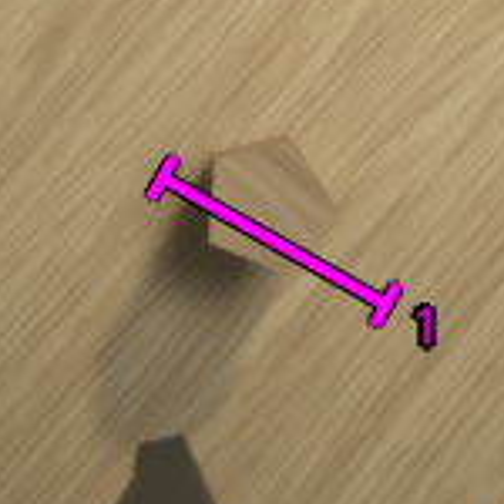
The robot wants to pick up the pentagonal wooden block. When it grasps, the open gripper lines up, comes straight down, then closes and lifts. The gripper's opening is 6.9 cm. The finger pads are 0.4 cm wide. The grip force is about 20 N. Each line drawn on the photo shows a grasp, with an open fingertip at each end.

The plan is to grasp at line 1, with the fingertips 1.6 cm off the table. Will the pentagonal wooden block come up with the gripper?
Yes.
